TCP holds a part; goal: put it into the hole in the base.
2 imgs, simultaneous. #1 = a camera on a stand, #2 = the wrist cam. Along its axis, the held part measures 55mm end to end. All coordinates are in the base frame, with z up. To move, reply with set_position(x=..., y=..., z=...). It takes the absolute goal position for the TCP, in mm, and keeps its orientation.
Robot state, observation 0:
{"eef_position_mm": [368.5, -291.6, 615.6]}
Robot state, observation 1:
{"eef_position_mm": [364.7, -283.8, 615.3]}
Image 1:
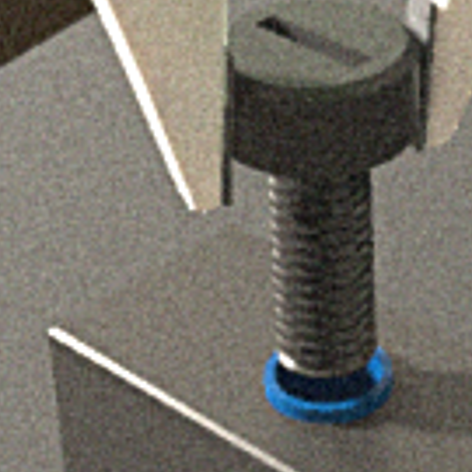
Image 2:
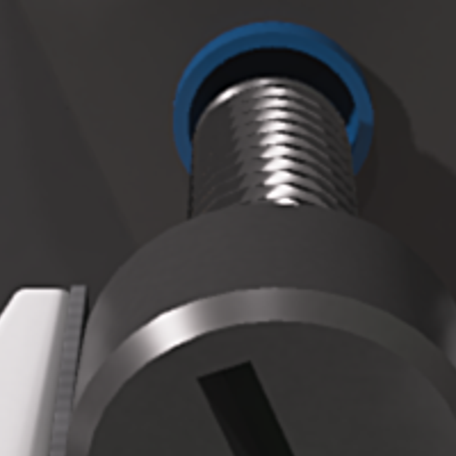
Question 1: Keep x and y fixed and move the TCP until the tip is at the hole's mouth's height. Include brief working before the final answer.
Now at [364.7, -283.8, 615.3]
Move by [0.0, 0.0, -4.2]
x: 364.7 + 0.0 = 364.7
y: -283.8 + 0.0 = -283.8
z: 615.3 - 4.2 = 611.1
Answer: set_position(x=364.7, y=-283.8, z=611.1)
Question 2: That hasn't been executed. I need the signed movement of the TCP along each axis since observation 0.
[-3.8, 7.8, -0.3]
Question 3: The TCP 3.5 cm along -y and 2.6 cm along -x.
set_position(x=338.7, y=-318.8, z=615.3)
